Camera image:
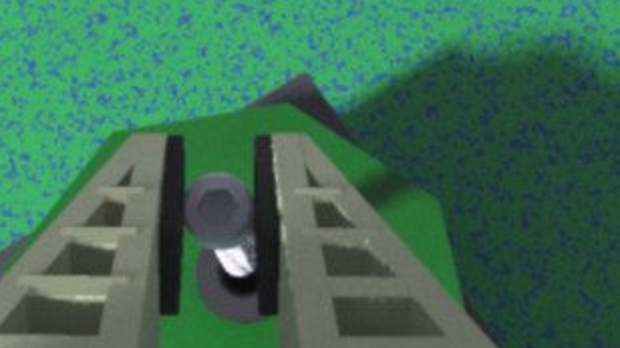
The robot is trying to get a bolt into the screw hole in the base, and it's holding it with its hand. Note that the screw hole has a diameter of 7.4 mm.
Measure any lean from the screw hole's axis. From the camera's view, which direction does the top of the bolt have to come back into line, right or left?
Right

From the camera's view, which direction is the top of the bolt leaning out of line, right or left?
Left

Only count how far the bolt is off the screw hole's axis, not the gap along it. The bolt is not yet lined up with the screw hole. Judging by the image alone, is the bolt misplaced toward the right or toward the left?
Toward the left

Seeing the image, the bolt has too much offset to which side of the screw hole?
The left

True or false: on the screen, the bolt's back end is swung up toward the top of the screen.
False
